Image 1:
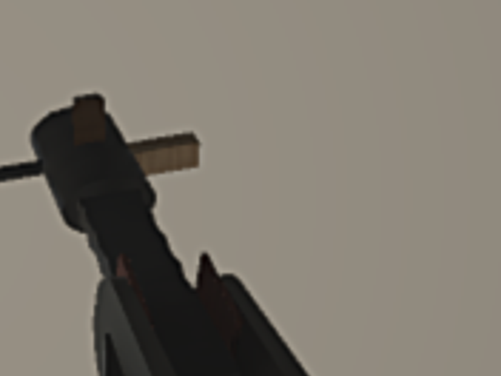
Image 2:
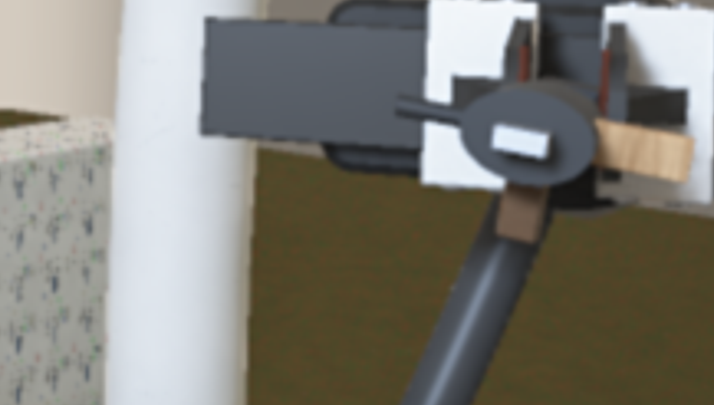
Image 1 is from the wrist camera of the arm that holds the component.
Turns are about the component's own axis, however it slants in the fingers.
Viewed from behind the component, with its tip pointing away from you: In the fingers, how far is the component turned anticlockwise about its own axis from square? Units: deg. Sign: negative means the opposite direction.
7.4
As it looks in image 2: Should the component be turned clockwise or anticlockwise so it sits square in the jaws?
anticlockwise
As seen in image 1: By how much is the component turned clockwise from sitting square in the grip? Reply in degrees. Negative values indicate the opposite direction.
-7.4
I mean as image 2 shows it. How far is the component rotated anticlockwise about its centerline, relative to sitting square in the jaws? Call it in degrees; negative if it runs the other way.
-7.4
